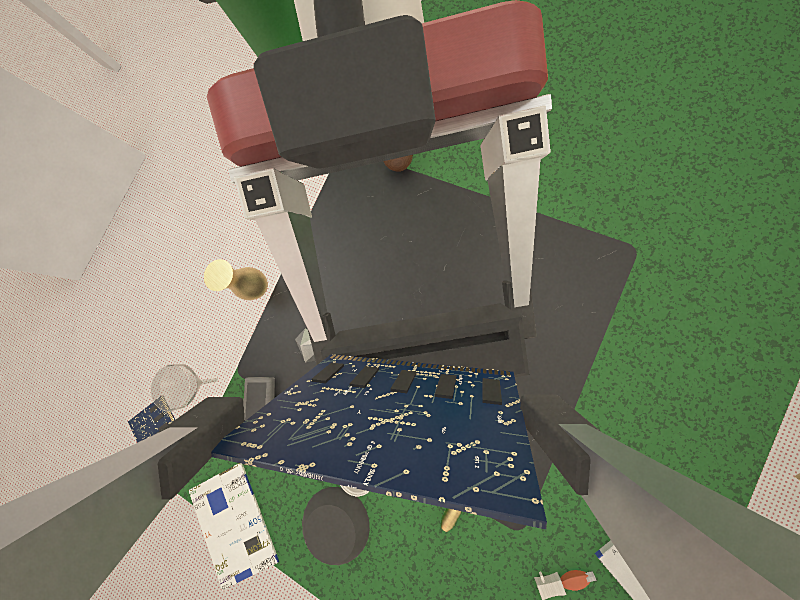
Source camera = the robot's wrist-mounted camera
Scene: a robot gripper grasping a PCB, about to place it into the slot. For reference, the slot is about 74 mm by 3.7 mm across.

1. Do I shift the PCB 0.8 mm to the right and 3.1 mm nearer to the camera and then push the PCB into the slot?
No. Tilt the PCB's tail end 11.5° to the right and 2.7° nearer to the camera, pivoting on its leading end. Twist it 10.5° anticlockwise, as seen from its tail end. Then make that move, and slide it straight in.
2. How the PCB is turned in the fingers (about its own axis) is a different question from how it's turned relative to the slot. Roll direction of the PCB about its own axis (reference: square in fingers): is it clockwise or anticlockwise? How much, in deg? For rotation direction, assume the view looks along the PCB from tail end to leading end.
0.6° anticlockwise
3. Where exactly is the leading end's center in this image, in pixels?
(415, 363)
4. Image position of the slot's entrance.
(417, 350)
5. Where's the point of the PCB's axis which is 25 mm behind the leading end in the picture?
(397, 396)
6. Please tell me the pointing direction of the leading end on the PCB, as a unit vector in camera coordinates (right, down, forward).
[0.26, -0.20, 0.94]
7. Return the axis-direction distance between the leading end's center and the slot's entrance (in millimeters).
7.3
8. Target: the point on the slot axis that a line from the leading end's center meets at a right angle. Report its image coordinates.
(417, 356)
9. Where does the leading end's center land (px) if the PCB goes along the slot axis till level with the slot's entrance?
(415, 357)
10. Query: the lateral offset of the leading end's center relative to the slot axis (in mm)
3.2
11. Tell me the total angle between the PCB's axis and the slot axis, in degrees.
11.8
